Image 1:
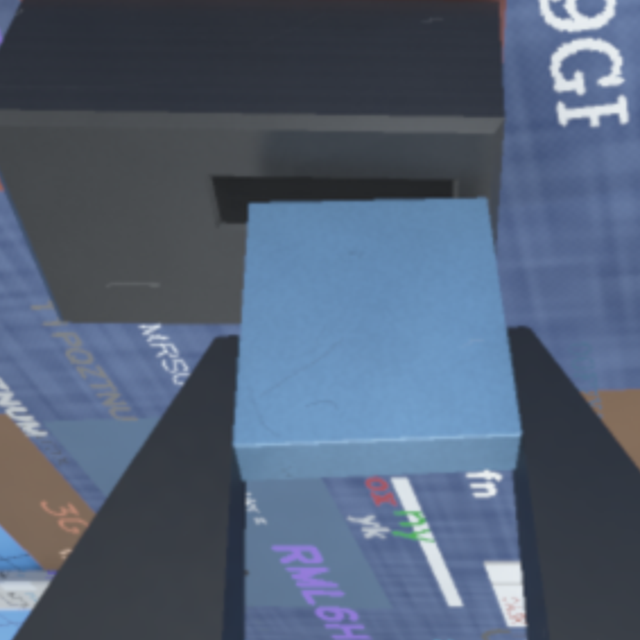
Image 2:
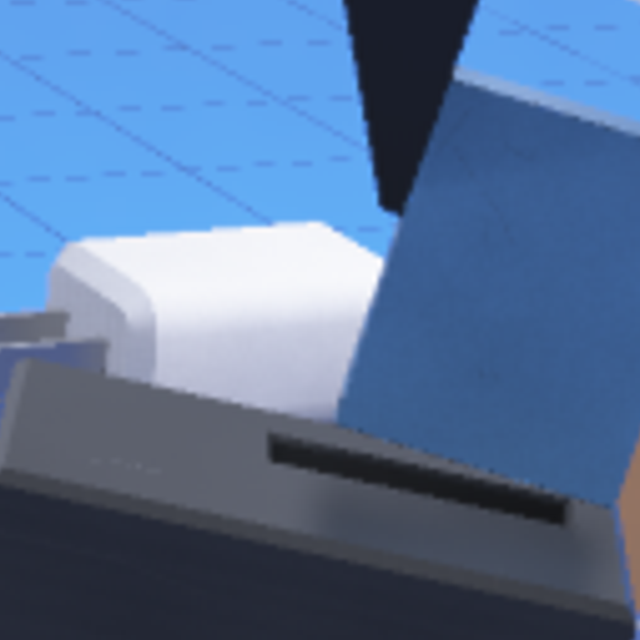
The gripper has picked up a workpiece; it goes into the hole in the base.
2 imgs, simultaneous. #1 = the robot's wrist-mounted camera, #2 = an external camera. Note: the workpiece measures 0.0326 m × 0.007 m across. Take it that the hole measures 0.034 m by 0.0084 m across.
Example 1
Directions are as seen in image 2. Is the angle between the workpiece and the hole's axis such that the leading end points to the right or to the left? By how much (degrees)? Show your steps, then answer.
Leading end at [474, 457]
30 mm back along its center line: [557, 212]
If it were straight, that would be at [536, 207]
The difference has a component of 20.9 px to the right
At about 9.08 px/mm, that's 20.9 / 9.08 = 2.3 mm
Its rear end leans asin(2.3 / 30) = 4° that way, so its leading end points to the left
Final answer: Left, 4°
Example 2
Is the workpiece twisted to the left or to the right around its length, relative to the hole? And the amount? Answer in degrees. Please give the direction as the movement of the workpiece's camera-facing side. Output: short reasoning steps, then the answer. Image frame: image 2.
Across its leading end, its midline runs from [335, 415] to [612, 500]
Matched to the hole, that would run from [335, 416] to [612, 499]
So it's rolled about 1° to the left
Final answer: Left, 1°
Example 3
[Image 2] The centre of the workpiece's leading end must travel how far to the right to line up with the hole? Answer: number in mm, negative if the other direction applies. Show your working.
Leading end at [474, 457], hole at [420, 480]
Gap along the axis ≈ 3.7 mm
Pushed straight in, it lands at [466, 488]
Its miss has a component of 46.2 px to the right
Scale that way ≈ 8.93 px/mm
Offset = 46.2 / 8.93 = 5.2 mm
Final answer: -5.2
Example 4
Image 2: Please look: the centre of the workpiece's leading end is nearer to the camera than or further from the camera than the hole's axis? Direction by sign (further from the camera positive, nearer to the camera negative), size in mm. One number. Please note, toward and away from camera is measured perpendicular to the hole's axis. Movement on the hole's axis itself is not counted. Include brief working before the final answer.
Image 2: leading end at [474, 457], hole at [420, 480]
Image 1: leading end at [369, 219], hole at [334, 205]
Let g be the gap along the axis, d the offset away from image 2's camera, and s the offset to the right in image 2
s ≈ 5.2 mm
In image 2 it looks 3.9 mm out along the axis: 0.94 g + 0.33 d = 3.9
In image 1 it looks 1.3 mm out along the axis: 0.64 g - 0.77 d - 0.05 s = 1.3
Solving: g = 3.8 mm, d = 1.1 mm
Final answer: 1.1
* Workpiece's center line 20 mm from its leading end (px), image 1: [374, 322]
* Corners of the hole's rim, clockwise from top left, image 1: [210, 179], [453, 182], [452, 229], [220, 226]
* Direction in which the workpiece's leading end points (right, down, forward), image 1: [-0.08, -0.81, 0.59]
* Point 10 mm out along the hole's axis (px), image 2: [441, 397]
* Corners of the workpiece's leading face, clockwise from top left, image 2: [336, 405], [611, 489], [613, 510], [334, 425]
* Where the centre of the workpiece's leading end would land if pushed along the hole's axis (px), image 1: [371, 202]
